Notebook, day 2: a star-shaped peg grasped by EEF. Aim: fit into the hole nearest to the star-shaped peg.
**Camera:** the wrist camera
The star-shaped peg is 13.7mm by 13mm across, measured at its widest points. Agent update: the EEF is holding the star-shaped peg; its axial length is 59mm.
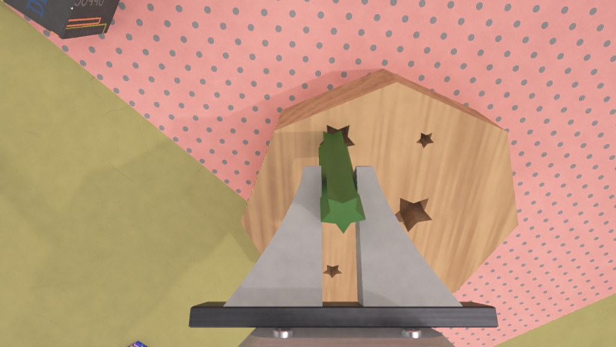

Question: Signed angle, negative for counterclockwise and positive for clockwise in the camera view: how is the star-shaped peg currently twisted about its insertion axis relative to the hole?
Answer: -3.5°
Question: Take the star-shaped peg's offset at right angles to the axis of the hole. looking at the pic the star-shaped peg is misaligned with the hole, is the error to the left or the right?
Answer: to the left
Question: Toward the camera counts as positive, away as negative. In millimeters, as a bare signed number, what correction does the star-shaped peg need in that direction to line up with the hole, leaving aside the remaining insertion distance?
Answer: 1
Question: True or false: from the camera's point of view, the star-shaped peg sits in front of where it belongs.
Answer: False
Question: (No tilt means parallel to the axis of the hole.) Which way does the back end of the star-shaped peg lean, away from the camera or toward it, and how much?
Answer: Toward the camera, 2.0 degrees.
